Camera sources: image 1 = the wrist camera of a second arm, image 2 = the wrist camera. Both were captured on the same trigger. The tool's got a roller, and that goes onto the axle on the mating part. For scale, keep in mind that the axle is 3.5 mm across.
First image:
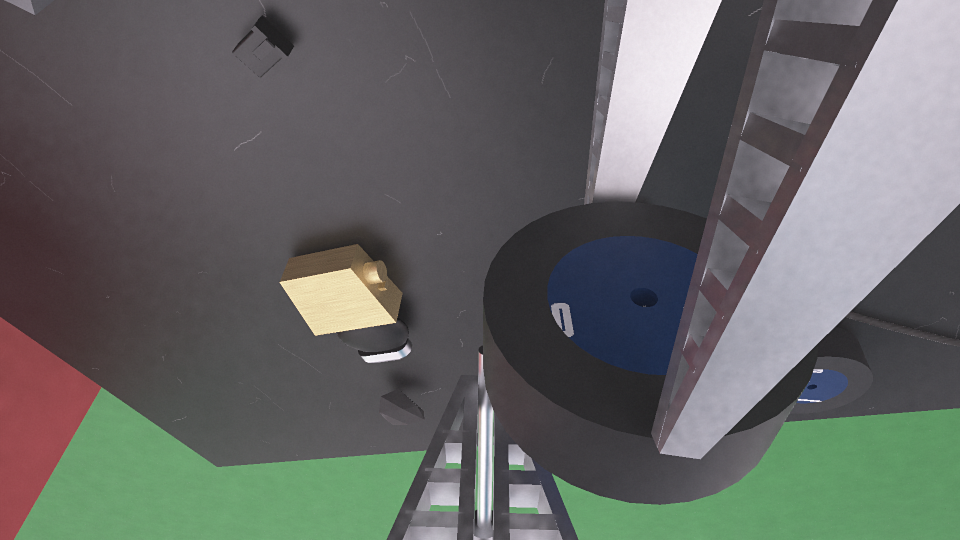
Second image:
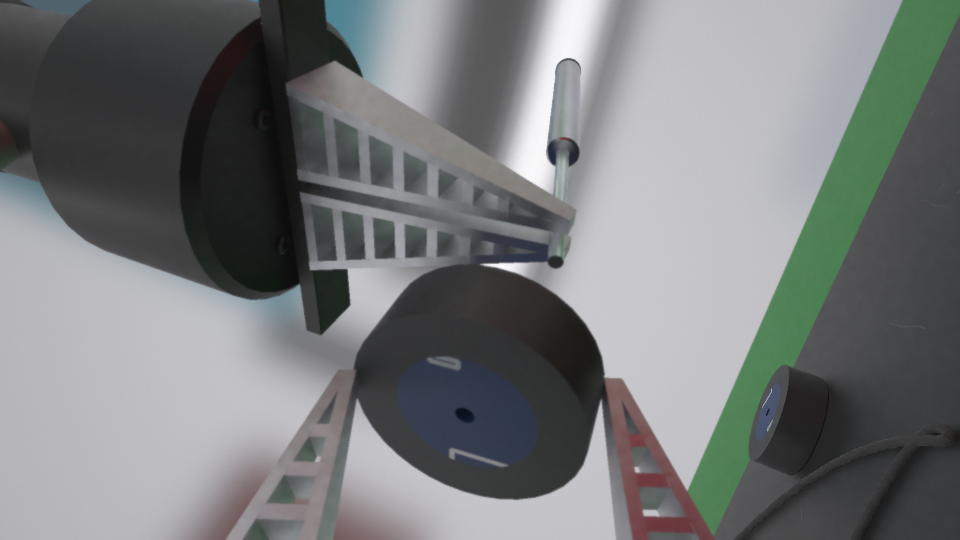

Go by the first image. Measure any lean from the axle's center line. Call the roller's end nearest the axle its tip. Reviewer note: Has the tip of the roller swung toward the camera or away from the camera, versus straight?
The tip has swung 11° away from the camera.
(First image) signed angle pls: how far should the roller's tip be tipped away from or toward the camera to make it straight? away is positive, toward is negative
-11°
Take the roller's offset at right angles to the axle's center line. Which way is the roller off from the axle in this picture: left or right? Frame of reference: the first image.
right
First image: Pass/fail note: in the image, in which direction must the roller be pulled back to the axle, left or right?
Left
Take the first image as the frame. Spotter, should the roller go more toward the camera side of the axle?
No
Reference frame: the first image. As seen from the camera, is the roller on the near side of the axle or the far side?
near
